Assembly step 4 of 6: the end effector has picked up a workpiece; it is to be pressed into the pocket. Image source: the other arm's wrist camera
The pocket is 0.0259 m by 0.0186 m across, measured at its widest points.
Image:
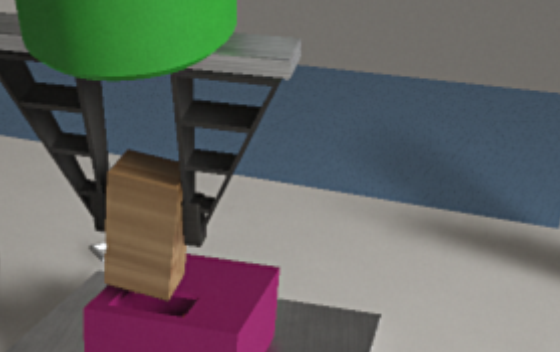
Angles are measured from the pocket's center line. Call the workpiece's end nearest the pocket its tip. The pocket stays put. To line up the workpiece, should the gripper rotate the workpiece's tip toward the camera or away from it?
Rotate the tip 14° toward the camera.
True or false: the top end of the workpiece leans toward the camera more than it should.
True
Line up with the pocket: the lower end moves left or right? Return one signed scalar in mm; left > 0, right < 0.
-4.3
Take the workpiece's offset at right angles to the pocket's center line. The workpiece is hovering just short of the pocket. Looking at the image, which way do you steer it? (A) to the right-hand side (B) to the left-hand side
A
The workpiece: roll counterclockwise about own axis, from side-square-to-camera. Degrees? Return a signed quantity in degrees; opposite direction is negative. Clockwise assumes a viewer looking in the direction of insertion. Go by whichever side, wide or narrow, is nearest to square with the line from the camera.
-18
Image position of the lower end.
[144, 280]
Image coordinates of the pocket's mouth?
[155, 299]
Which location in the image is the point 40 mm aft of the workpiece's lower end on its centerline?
[150, 184]
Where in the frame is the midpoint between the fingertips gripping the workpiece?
[150, 233]
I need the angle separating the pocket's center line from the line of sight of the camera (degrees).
66 degrees
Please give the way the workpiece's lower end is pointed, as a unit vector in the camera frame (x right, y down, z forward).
[-0.08, 0.74, 0.66]
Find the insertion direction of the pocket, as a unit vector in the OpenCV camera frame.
[-0.03, 0.88, 0.47]
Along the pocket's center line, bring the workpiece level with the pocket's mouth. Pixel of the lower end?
[144, 296]
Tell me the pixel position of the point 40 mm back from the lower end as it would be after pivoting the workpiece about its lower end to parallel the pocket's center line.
[145, 173]
